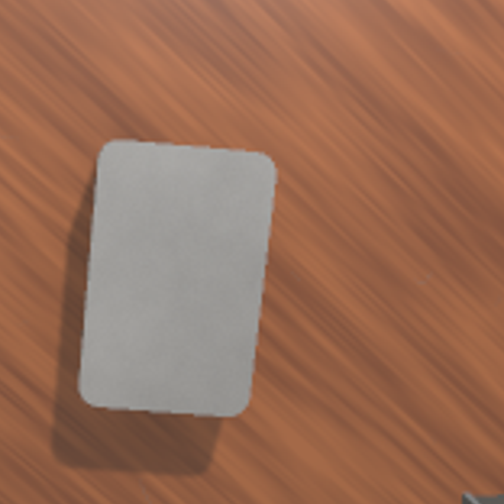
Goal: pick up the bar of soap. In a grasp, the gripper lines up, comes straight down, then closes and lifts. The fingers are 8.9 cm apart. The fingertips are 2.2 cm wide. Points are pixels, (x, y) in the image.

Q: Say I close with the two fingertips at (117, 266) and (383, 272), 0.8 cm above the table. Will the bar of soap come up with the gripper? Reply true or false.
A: false
